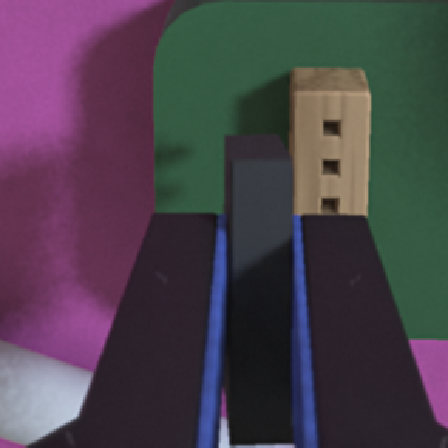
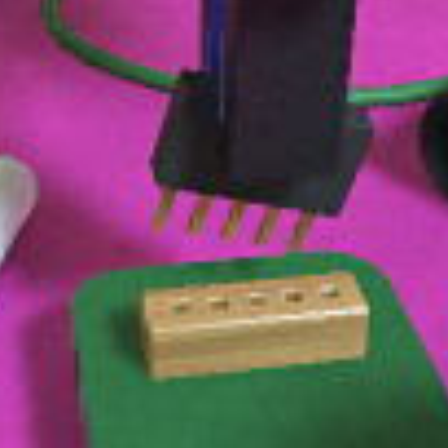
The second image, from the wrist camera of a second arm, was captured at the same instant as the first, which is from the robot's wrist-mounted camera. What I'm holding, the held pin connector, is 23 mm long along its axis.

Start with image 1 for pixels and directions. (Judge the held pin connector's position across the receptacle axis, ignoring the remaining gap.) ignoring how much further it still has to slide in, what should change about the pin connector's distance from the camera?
make it closer

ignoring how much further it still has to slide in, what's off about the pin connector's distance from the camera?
it's too far

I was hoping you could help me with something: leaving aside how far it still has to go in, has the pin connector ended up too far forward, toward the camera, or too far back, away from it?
back

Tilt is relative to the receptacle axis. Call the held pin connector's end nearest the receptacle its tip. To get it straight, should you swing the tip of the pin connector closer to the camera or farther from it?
closer

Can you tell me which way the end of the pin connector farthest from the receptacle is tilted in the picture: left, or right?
Right

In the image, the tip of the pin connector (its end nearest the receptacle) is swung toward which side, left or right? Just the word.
left

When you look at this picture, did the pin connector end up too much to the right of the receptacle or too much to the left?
left
